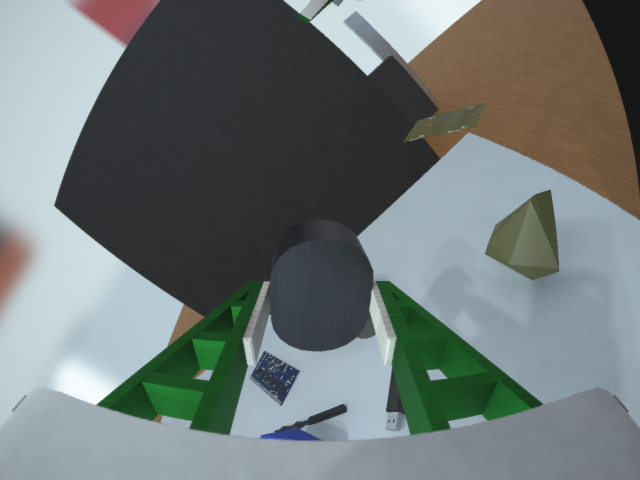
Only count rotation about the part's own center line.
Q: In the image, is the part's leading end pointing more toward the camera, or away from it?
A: Away
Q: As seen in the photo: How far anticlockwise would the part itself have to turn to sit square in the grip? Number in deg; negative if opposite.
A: 3
